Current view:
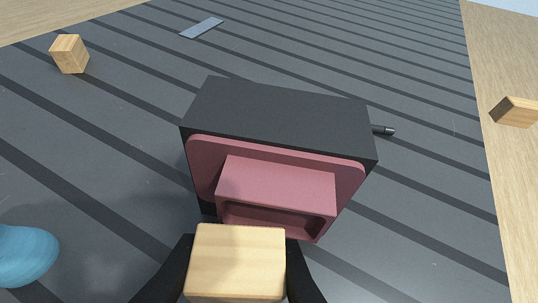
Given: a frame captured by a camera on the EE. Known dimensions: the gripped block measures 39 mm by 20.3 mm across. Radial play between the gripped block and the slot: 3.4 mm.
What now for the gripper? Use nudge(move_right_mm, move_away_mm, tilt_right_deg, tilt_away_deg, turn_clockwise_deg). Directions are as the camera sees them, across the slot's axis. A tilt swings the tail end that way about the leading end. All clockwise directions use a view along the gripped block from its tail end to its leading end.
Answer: nudge(12.6, -9.5, -7, -1, 0)
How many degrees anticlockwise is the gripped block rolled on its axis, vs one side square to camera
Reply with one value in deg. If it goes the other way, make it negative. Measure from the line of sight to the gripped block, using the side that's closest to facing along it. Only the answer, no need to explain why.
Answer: 1
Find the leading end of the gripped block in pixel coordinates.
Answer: (241, 232)
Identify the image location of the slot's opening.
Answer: (270, 222)
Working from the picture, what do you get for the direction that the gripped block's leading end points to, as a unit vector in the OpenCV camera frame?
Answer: [0.02, -0.76, 0.65]
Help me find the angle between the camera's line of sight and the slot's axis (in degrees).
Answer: 66°
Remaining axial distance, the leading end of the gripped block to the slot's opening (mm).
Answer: 3.6 mm
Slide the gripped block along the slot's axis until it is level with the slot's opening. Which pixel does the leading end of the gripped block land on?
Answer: (243, 225)
